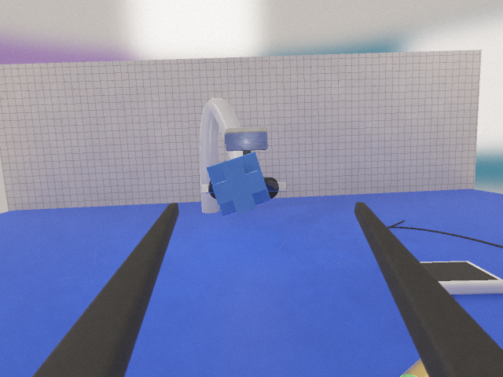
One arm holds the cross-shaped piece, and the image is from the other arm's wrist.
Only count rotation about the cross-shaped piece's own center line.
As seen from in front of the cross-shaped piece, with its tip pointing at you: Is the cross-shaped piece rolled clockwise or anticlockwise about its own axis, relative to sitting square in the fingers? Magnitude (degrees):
Anticlockwise, 17°
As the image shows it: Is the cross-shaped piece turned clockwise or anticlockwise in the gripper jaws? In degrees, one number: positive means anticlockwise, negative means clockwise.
17
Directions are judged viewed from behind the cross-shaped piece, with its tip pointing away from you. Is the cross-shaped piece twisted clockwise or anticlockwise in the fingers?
Clockwise
